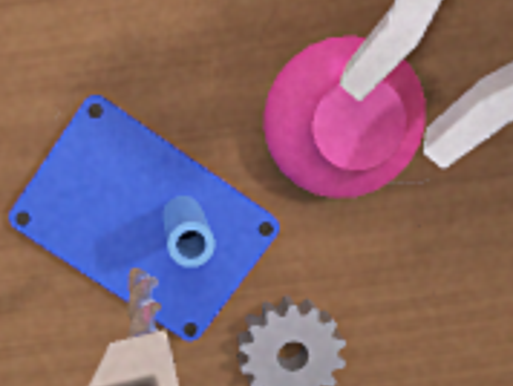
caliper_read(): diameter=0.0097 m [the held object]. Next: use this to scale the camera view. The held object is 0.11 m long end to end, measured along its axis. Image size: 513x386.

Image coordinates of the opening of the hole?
(191, 244)
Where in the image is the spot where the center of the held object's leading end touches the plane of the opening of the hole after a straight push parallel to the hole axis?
(142, 268)
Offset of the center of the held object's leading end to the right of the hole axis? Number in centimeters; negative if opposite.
-1.7
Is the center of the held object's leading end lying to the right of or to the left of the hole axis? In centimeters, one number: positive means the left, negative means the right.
1.7
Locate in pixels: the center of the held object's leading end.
(142, 277)
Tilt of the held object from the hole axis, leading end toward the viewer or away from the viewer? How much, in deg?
0°
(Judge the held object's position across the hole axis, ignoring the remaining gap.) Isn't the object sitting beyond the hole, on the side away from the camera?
Yes
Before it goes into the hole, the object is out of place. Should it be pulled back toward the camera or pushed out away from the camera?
Pulled back
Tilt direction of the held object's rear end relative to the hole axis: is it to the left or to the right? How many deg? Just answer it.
0°
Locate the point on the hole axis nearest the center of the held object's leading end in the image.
(193, 253)
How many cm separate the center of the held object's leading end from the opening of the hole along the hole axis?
Can't tell exactly when looking along the axis: roughly 0 to 1.8 cm. A look from the side would help.
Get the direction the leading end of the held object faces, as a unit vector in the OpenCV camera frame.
[-0.01, -0.23, 0.97]
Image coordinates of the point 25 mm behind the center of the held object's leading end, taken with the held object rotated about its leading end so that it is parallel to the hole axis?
(143, 302)
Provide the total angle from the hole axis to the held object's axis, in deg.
0
